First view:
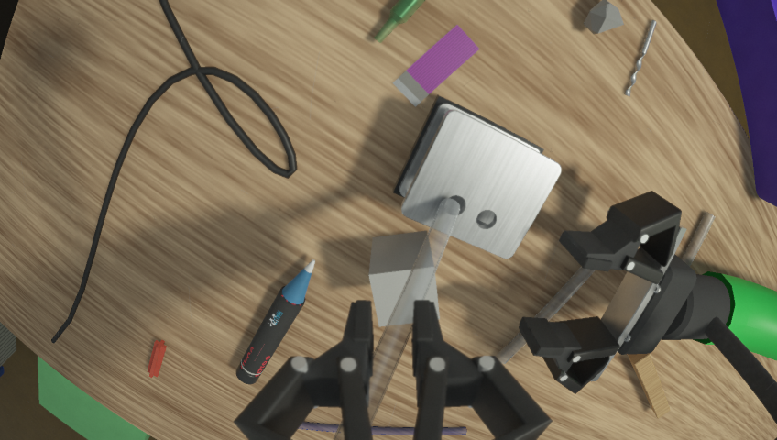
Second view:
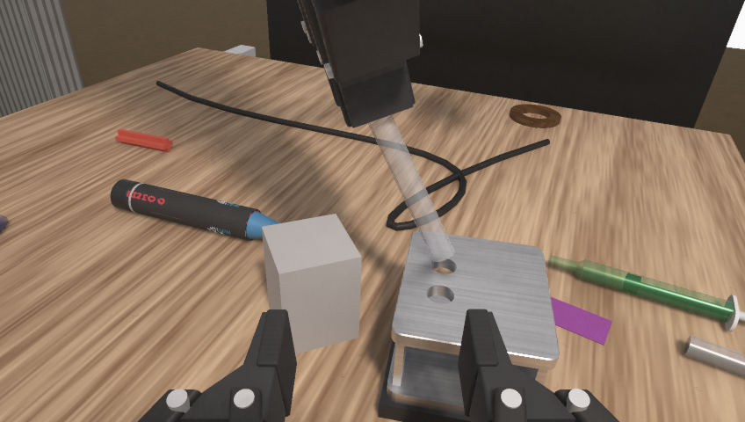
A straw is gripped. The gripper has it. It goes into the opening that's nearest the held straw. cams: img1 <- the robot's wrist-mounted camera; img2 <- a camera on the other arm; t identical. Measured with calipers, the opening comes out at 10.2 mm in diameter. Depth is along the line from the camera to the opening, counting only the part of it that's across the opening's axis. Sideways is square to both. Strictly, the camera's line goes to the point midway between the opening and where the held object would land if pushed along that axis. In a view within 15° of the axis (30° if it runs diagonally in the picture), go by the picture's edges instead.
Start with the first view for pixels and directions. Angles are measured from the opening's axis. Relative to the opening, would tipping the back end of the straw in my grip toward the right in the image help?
Yes
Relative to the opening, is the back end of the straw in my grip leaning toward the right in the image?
No
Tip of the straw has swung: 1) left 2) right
2
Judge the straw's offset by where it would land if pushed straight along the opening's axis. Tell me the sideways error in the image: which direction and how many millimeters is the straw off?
Left, 2.3 mm
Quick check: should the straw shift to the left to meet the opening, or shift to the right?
It should shift to the right.
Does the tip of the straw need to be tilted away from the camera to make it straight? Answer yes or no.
yes
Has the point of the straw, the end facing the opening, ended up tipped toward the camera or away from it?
Toward the camera
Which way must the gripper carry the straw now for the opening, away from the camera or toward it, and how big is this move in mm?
Away from the camera, 1.9 mm.
